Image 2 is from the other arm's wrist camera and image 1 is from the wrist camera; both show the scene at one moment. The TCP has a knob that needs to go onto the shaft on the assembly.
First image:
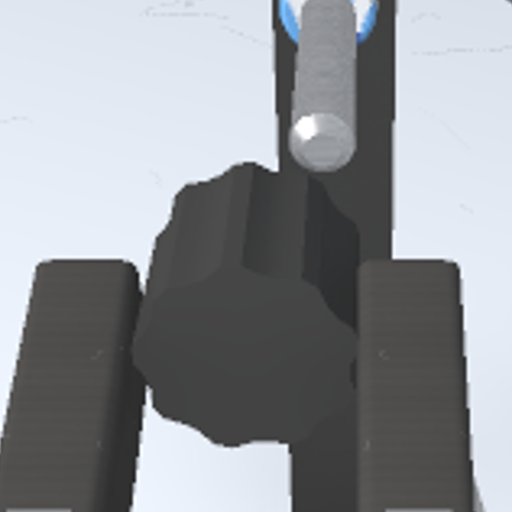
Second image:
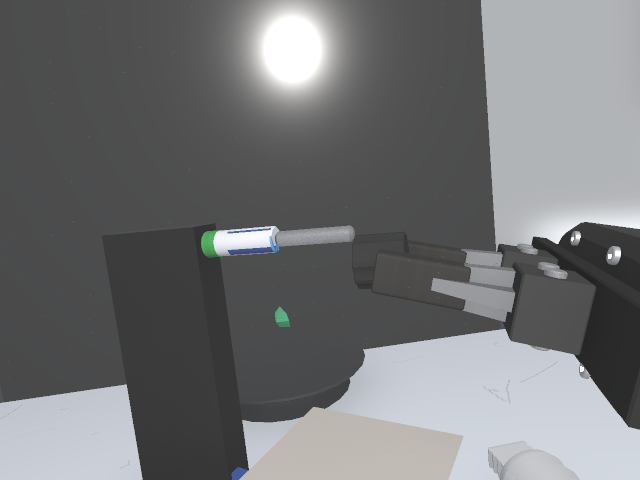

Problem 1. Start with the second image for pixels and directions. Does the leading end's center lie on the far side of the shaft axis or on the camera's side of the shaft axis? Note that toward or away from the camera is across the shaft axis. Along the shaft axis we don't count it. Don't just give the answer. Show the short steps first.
The second image: leading end at [357, 262], shaft at [354, 233]
The first image: leading end at [258, 250], shaft at [322, 149]
Let g be the gap along the axis, d the offset away from the second image's camera, and s the offset downward in the second image
s ≈ 10.5 mm
In the second image it looks 0.6 mm out along the axis: 0.97 g + 0.22 d - 0.01 s = 0.6
In the first image it looks -5.5 mm across the axis (right is positive): 1.0 d - 0.08 s = -5.5
Solving: g = 1.8 mm, d = -4.7 mm
Answer: camera's side
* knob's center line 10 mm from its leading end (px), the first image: [252, 311]
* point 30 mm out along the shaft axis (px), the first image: [312, 345]
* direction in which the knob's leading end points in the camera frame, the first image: [0.00, -0.58, 0.81]
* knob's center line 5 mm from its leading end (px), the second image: [371, 261]
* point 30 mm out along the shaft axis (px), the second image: [438, 226]
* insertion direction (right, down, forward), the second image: [-0.95, 0.07, 0.30]
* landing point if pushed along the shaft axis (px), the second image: [353, 262]
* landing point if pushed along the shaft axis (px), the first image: [259, 241]
